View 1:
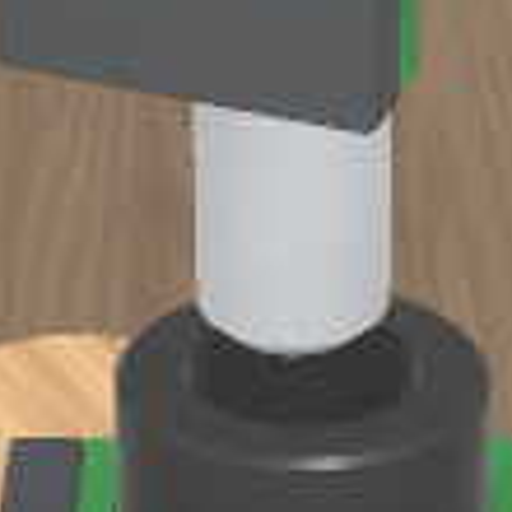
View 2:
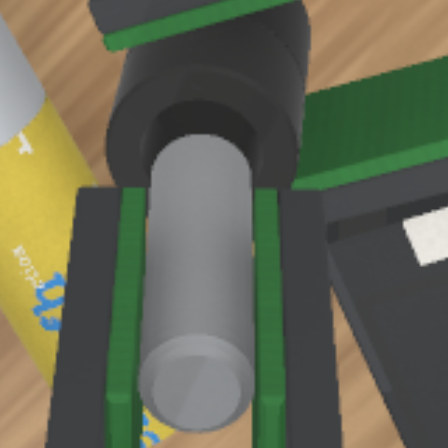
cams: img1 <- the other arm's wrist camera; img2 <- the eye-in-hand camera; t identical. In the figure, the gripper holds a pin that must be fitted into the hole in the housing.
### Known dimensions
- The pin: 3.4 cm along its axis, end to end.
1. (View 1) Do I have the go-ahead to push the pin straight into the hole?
No. Swing the pin's tail end 5° away from the viewer, pivoting on its leading end. Then push it straight in.
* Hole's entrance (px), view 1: x=302, y=367
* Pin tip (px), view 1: x=293, y=315
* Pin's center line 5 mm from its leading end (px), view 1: x=293, y=218
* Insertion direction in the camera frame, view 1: [0.00, 0.89, 0.45]
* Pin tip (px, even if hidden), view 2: x=201, y=172
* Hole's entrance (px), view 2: x=201, y=153
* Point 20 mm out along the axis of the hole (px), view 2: x=178, y=278
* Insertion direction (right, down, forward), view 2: [0.09, -0.45, 0.89]
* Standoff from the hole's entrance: 3 mm
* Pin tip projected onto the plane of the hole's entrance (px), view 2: x=203, y=157
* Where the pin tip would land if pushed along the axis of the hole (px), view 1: x=293, y=368

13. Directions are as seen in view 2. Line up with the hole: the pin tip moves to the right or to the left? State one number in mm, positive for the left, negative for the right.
0
